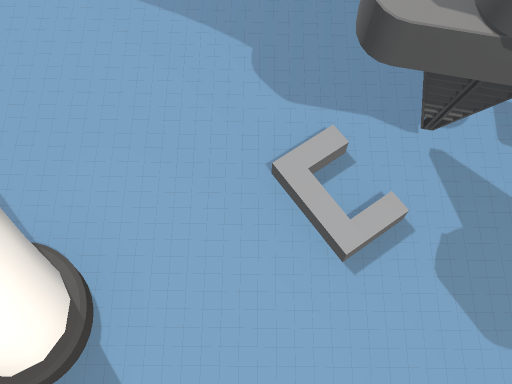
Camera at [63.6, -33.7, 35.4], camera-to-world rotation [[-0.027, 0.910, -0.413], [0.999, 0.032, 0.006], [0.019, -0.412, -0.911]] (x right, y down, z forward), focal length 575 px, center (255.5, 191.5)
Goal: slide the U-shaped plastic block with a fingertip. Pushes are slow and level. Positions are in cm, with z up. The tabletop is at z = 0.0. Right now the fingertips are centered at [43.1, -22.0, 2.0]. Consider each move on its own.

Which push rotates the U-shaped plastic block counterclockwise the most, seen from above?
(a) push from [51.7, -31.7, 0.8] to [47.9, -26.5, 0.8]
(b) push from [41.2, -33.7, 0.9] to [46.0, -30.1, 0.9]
(a)

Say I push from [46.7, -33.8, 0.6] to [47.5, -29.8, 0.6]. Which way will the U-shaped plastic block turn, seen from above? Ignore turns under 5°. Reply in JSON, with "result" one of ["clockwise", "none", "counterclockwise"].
{"result": "clockwise"}

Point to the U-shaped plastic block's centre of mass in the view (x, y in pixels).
[331, 195]
